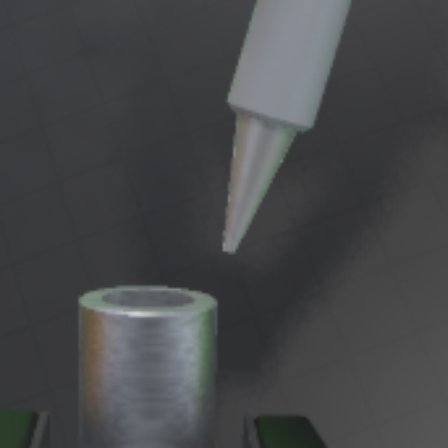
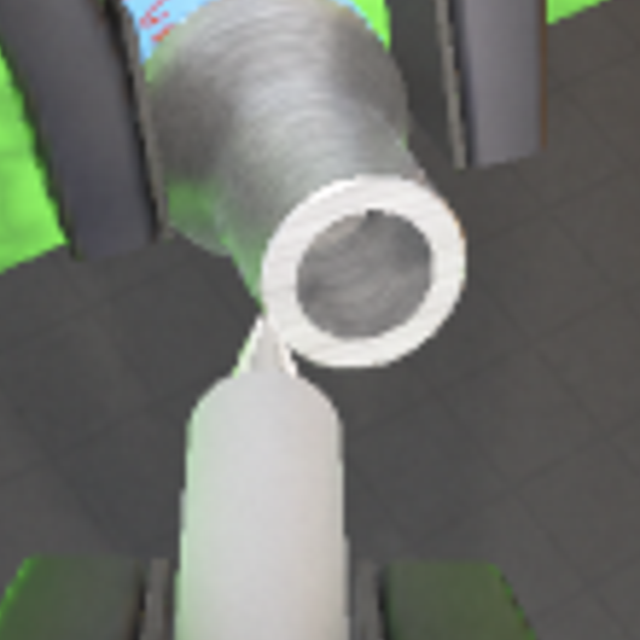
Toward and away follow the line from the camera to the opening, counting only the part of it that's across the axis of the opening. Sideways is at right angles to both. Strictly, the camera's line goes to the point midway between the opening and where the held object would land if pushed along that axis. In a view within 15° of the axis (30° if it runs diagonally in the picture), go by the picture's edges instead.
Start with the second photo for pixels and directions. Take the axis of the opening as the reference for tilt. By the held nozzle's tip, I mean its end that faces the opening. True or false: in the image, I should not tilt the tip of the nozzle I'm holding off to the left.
False
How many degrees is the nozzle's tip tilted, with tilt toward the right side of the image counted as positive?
12°
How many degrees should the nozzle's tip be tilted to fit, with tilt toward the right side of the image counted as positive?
-12°
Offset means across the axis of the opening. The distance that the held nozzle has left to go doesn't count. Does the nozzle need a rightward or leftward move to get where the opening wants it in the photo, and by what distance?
Rightward, 10.5 mm
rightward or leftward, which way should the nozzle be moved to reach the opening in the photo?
rightward
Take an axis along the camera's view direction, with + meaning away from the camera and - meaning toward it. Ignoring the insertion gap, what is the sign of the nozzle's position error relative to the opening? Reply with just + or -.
-
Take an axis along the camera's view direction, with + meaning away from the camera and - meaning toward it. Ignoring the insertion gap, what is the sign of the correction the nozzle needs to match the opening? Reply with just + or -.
+
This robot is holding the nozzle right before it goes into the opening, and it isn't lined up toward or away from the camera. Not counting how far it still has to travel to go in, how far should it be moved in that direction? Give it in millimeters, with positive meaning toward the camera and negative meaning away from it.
-5.8 mm
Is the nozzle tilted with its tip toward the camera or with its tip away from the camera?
It's tilted 8° with its tip away from the camera.
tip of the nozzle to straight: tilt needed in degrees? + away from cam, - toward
-8°
